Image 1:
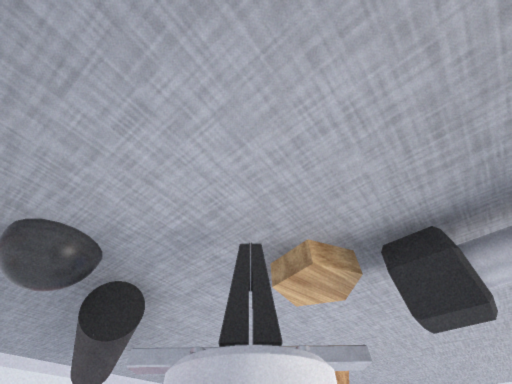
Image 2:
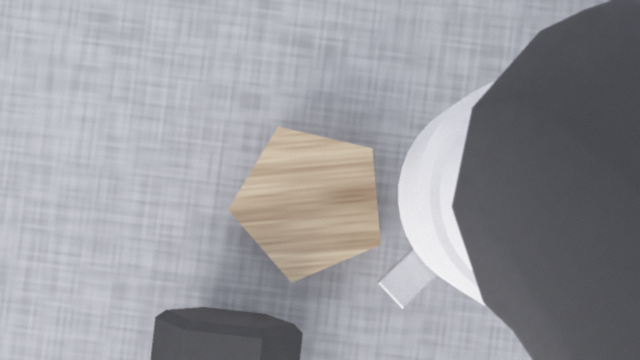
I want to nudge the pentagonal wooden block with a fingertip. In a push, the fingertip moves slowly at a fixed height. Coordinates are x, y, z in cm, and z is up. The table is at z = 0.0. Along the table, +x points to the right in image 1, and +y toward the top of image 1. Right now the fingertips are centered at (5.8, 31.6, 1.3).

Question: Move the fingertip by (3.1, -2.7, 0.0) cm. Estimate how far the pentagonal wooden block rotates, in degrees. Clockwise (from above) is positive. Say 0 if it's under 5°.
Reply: 0
